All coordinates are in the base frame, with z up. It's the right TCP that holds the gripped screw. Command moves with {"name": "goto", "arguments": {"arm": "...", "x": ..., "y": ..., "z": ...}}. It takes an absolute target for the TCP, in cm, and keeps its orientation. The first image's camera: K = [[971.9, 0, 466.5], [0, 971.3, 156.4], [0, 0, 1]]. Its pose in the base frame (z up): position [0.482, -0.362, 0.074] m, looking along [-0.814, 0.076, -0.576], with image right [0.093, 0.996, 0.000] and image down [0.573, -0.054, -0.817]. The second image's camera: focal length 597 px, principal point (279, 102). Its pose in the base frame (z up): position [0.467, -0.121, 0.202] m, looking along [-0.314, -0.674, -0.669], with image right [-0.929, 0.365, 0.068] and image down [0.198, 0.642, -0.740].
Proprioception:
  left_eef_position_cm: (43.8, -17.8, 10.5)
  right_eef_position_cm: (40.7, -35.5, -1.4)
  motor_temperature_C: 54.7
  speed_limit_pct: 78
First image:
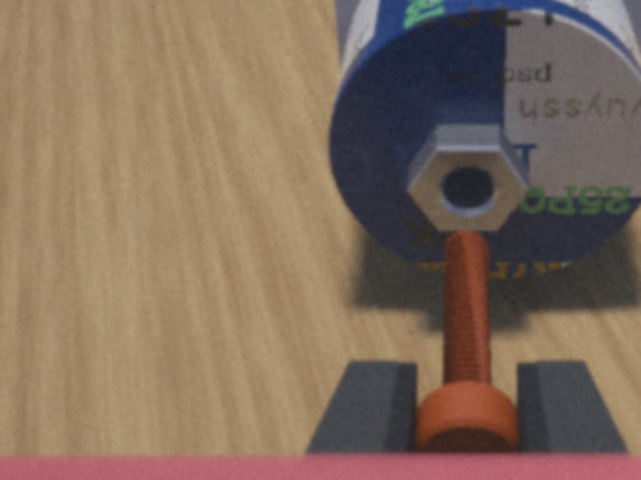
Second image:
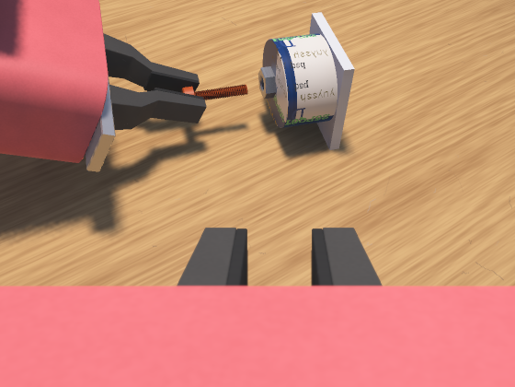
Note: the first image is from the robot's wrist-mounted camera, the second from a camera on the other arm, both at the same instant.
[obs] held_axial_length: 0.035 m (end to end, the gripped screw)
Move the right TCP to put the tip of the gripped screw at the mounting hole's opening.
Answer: {"name": "goto", "arguments": {"arm": "right", "x": 39.9, "y": -35.4, "z": -1.1}}
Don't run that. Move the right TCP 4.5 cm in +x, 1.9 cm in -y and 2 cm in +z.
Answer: {"name": "goto", "arguments": {"arm": "right", "x": 45.2, "y": -37.4, "z": 0.6}}
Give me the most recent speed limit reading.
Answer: 78%
